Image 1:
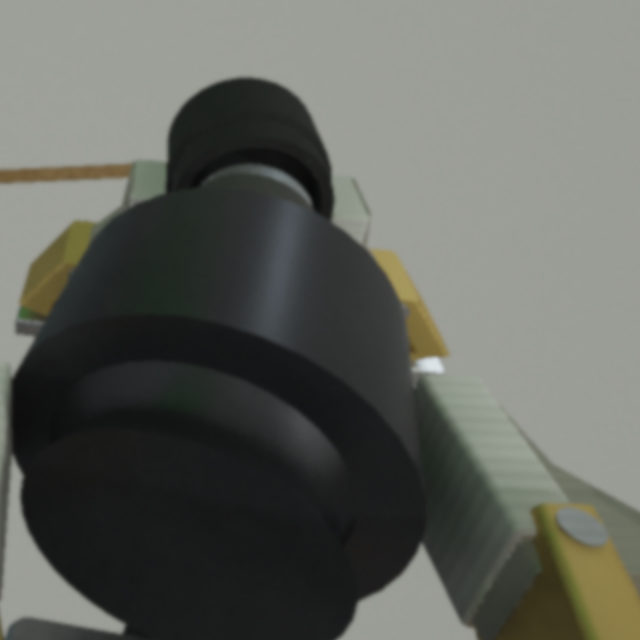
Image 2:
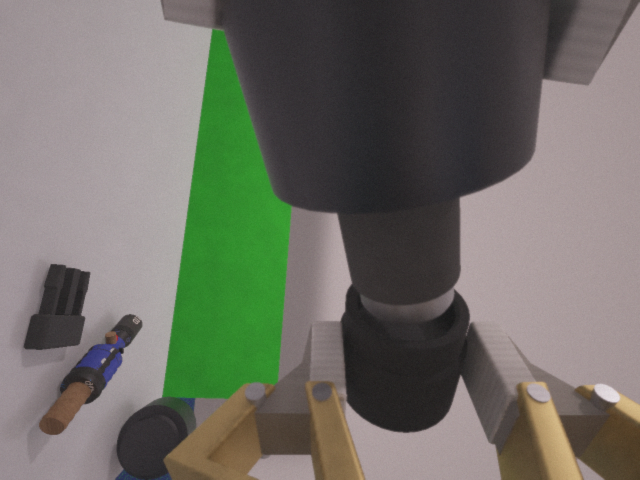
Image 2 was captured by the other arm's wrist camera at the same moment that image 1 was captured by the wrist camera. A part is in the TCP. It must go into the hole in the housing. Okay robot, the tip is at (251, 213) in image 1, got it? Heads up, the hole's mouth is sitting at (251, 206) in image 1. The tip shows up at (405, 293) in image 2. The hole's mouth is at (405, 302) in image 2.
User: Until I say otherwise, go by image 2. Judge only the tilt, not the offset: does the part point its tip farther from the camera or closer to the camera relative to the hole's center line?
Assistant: Farther
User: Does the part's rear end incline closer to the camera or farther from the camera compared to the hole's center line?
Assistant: Closer
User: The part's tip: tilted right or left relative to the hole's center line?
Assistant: Right
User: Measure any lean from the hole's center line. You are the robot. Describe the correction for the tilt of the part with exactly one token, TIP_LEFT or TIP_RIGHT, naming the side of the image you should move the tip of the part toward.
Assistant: TIP_LEFT
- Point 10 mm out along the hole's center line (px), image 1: (256, 230)
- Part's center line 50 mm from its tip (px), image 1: (216, 364)
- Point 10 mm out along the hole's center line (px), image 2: (409, 274)
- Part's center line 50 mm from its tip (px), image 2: (385, 113)
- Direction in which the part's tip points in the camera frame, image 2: [0.21, 0.85, 0.49]
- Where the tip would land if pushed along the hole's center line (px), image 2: (404, 302)
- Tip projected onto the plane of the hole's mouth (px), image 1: (250, 206)
